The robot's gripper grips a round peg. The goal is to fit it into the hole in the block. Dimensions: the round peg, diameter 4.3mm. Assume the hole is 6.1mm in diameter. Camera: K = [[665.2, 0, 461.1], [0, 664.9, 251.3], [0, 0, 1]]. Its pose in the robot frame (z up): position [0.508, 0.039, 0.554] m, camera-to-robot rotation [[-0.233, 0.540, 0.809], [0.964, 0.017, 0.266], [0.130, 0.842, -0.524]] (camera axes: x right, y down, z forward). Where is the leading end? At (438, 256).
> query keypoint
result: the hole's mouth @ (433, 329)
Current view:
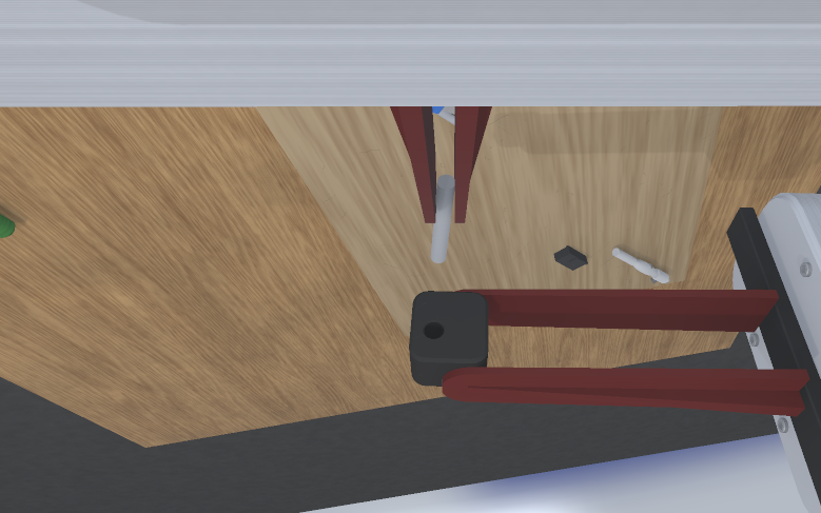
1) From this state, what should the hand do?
Tilt the round peg's rear end 4 degrees to the left and 9 degrees away from the viewer, pivoting on its leading end. Shift the round peg 2 mm to the left and 6 mm toward the viewer. Then push it straight in.

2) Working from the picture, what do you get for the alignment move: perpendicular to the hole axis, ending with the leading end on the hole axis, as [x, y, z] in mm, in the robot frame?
[-0.2, -2.6, 5.6]

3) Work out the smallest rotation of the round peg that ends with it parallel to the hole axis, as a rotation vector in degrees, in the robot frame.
[2, -9, 3]

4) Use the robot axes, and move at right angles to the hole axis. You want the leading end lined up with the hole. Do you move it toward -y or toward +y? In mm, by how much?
3 mm -y
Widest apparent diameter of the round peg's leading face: 15 px
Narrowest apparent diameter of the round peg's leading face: 13 px
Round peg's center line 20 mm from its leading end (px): (442, 218)
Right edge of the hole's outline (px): (443, 329)
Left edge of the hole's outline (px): (424, 329)
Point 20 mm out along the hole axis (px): (432, 291)
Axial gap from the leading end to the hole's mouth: 29 mm
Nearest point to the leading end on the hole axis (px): (431, 273)
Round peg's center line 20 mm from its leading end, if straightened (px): (437, 208)
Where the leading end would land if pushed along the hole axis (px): (439, 313)
